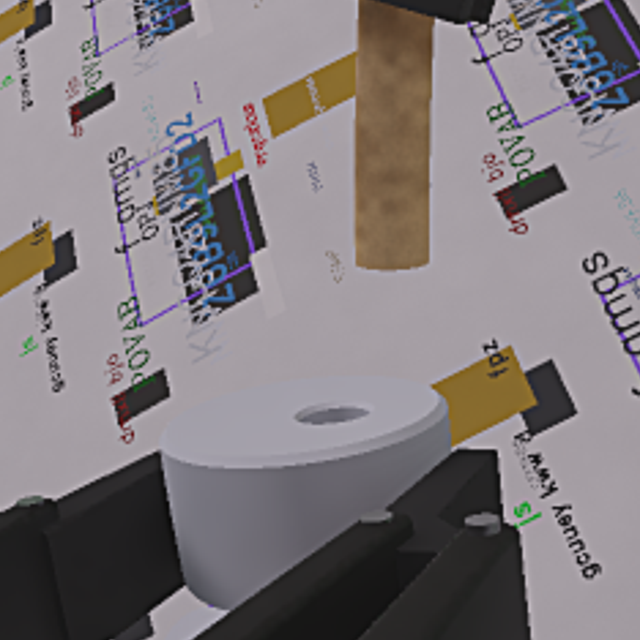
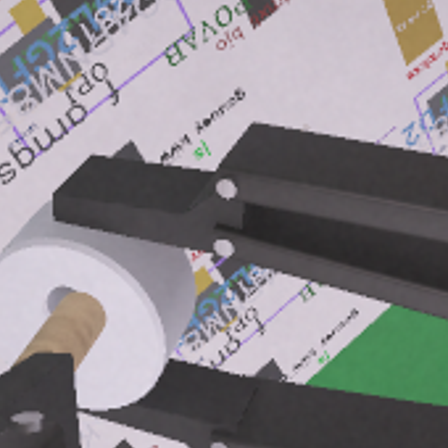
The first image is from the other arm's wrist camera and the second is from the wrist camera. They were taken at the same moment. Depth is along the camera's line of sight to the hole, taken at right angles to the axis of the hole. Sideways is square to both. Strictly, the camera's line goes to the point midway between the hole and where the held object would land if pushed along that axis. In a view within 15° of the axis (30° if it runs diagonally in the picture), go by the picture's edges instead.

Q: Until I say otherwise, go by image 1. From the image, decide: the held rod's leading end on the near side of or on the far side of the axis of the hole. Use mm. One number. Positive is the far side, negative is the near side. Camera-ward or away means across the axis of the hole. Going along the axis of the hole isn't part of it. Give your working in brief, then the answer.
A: Image 1: leading end at (392, 262), hole at (334, 412)
Image 2: leading end at (82, 314), hole at (67, 309)
Let g be the gap along the axis, d the offset away from image 1's camera, and s the offset to the right in image 1
s ≈ 11.2 mm
In image 1 it looks 20.0 mm out along the axis: 0.97 g + 0.26 d - 0.01 s = 20.0
In image 2 it looks 3.2 mm across the axis (right is positive): -0.54 d - 0.84 s = 3.2
Solving: g = 27.0 mm, d = -23.3 mm
Answer: -23.3

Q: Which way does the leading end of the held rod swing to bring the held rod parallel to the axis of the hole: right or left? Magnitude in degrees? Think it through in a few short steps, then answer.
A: Leading end at (392, 262)
30 mm back along its center line: (394, 49)
If it were straight, that would be at (381, 49)
The difference has a component of 12.5 px right
At about 7.12 px/mm, that's 12.5 / 7.12 = 1.8 mm
Its back end leans asin(1.8 / 30) = 3° that way, so its leading end points left
Answer: right, 3°

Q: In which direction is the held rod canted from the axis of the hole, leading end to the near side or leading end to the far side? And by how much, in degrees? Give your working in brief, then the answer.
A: If it were straight, the held rod would be seen about 82° from end-on
It's seen about 78° from end-on
Its back end leans 82 - 78 = 4° to the near side, so its leading end points to the far side
Answer: far side, 4°
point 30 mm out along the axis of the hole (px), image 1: (316, 229)
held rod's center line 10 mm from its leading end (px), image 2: (65, 338)
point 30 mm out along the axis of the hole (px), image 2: (15, 383)
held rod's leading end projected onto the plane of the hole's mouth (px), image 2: (128, 249)
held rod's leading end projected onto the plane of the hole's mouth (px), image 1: (409, 444)

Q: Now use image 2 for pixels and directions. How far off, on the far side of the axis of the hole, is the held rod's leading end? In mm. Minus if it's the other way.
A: -25.7

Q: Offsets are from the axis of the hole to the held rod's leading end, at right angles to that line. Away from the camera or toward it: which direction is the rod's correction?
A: Away from the camera.

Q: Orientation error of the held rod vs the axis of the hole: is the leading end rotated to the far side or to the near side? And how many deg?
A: far side, 5°
